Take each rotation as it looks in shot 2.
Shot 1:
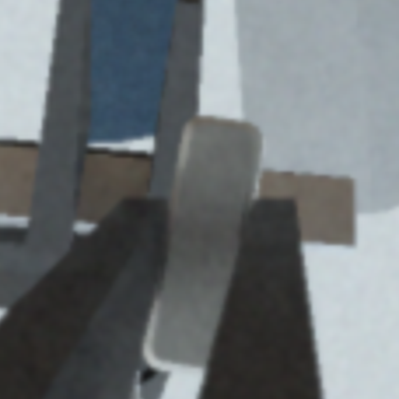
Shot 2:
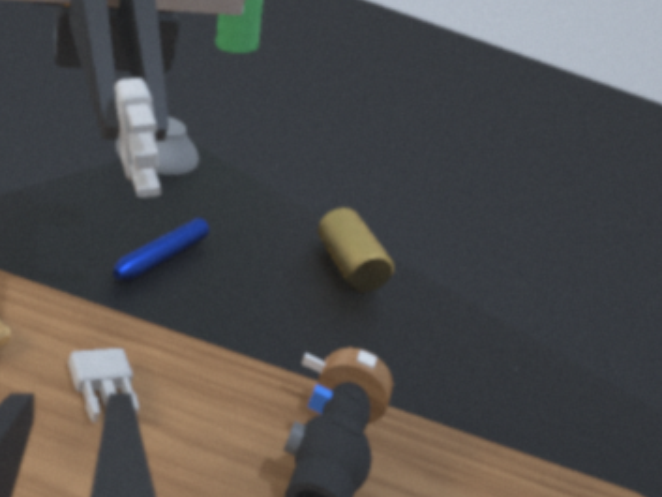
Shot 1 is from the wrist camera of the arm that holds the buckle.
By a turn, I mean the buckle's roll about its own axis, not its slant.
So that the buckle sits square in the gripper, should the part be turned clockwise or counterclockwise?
Clockwise
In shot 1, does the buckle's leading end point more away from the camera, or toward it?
Away
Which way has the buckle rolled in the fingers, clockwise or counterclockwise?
Counterclockwise
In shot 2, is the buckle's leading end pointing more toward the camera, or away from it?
Toward
